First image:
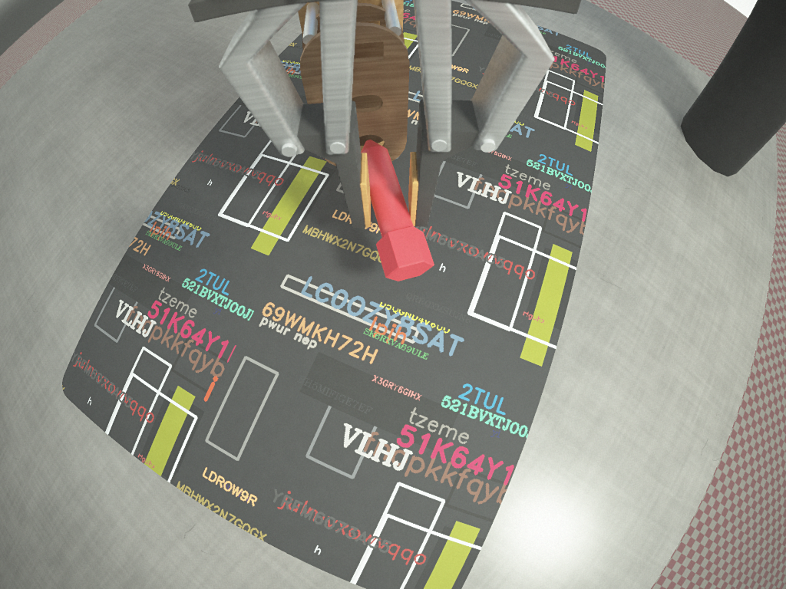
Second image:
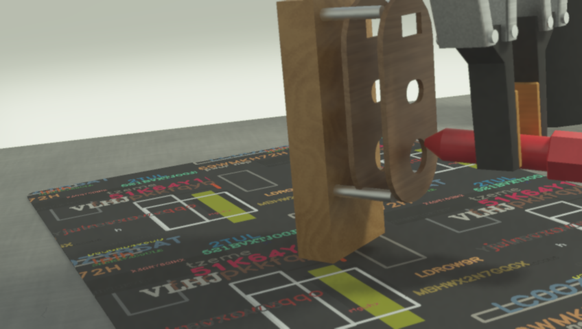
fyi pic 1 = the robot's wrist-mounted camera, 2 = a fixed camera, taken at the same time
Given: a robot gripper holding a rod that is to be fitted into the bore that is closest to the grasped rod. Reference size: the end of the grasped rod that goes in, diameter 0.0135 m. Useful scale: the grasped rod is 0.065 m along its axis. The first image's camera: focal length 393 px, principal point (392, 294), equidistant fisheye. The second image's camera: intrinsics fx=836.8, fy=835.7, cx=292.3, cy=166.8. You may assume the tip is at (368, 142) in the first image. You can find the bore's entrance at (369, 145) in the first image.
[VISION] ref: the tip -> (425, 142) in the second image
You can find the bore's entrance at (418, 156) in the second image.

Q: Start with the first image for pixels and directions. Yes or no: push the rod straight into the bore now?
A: No. Swing the rod's tail end 10.1° left and 4.7° towards the camera, pivoting on its tip. Move the rod 6.1 mm away from the camera. Then slide it straight in.
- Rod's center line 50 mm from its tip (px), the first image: (399, 238)
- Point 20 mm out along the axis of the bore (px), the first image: (372, 178)
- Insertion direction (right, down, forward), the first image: [-0.10, -0.94, 0.34]
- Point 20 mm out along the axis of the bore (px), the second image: (463, 159)
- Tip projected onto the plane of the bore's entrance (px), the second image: (418, 141)
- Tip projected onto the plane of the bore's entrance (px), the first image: (368, 136)
